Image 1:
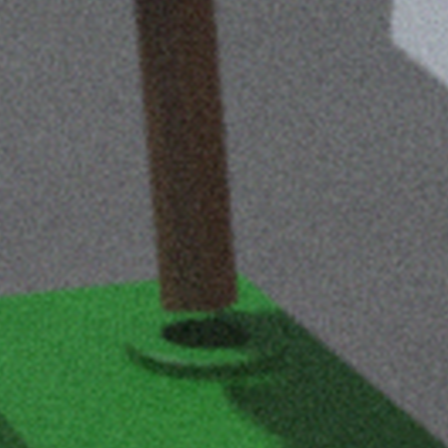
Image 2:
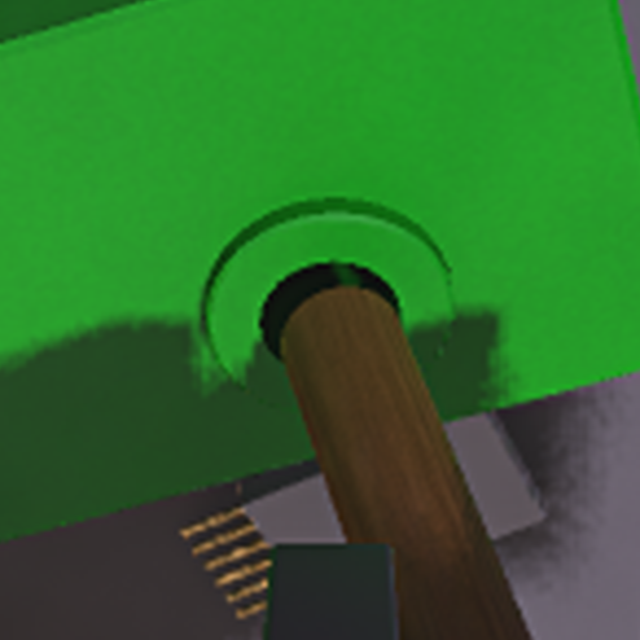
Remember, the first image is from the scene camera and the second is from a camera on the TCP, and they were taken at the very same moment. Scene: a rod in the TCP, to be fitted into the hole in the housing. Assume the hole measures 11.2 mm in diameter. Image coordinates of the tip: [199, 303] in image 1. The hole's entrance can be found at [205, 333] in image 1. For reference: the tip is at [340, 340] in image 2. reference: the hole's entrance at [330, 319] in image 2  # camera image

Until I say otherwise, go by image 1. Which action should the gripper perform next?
Swing the rod's rear end 7° right and 6° towards the camera, pivoting on its tip. Move the rod 0.8 mm right. Then push it straight in.
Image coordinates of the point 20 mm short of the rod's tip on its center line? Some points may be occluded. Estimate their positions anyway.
[185, 139]
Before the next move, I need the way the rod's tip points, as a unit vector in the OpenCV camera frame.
[0.12, 0.93, 0.34]
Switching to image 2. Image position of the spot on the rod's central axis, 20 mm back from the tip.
[395, 484]
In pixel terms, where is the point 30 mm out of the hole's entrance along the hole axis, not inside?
[365, 578]
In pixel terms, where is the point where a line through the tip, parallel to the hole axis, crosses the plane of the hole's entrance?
[336, 312]
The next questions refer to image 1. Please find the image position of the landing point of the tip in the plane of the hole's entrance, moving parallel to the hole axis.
[198, 332]
